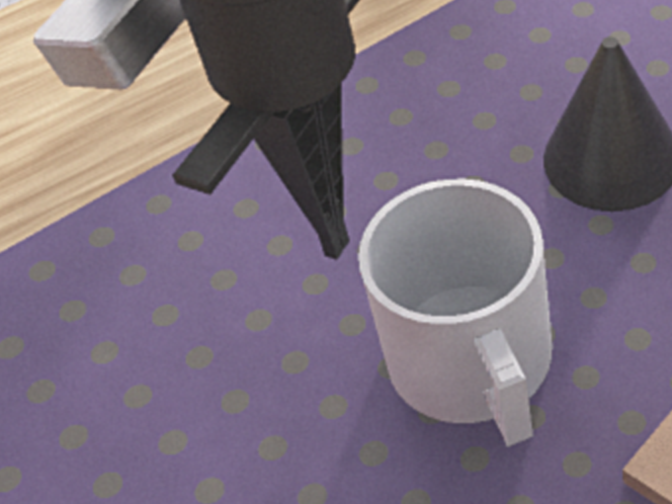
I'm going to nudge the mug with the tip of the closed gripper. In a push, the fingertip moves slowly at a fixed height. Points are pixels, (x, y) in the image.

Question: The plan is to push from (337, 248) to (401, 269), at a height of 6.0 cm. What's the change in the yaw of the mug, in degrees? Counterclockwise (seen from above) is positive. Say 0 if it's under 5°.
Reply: 0
